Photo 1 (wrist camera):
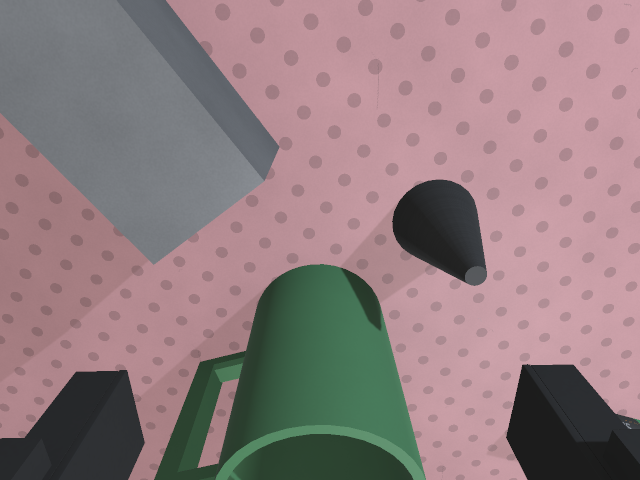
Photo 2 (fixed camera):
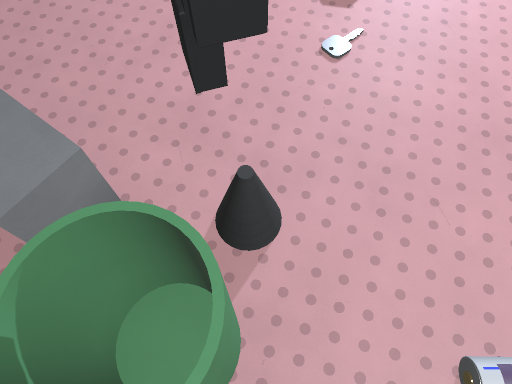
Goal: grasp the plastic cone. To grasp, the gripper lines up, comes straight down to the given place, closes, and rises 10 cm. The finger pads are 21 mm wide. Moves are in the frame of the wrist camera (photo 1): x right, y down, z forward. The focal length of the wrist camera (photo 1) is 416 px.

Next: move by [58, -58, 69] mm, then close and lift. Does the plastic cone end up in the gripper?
No

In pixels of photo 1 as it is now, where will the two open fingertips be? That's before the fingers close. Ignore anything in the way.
[366, 182] and [579, 179]

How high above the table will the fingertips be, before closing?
39 mm

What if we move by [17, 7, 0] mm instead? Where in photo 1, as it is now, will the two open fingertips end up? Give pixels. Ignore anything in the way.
[217, 440] and [592, 434]

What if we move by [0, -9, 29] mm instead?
[181, 336] and [466, 332]

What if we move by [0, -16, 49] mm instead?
[200, 300] and [443, 296]
